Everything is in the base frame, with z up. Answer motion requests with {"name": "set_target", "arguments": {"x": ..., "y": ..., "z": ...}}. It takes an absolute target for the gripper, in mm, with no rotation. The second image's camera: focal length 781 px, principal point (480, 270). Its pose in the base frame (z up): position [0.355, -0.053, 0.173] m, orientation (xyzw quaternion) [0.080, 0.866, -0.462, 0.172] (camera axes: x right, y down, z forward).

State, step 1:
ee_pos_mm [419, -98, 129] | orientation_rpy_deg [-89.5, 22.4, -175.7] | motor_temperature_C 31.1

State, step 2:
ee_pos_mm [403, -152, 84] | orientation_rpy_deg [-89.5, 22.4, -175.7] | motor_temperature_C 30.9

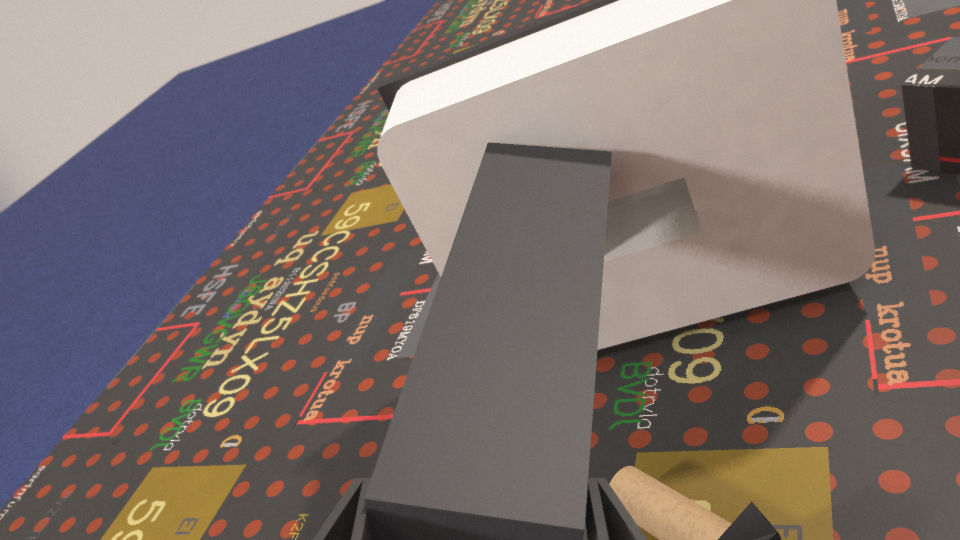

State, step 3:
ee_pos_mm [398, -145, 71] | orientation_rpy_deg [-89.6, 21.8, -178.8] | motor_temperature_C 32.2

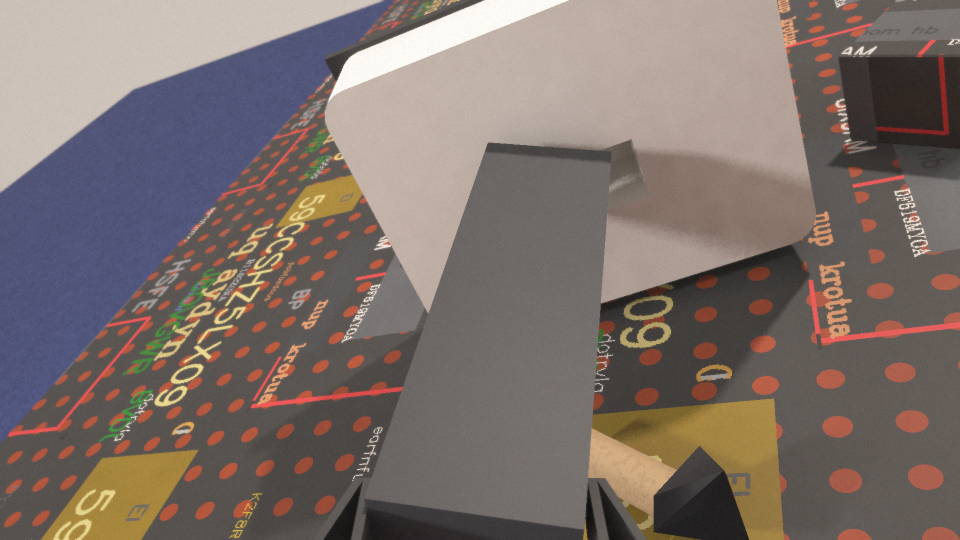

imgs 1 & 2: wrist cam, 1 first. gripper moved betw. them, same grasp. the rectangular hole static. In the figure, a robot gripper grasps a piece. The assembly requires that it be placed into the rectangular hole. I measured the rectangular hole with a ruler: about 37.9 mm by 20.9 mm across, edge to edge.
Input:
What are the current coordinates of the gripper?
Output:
[398, -145, 71]

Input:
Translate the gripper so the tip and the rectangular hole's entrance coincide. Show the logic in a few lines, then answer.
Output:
Now at [398, -145, 71]
Move by [-8, -10, -13]
x: 398 - 8 = 390
y: -145 - 10 = -155
z: 71 - 13 = 58
=> {"name": "set_target", "arguments": {"x": 390, "y": -155, "z": 58}}

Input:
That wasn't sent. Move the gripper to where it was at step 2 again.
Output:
{"name": "set_target", "arguments": {"x": 403, "y": -152, "z": 84}}
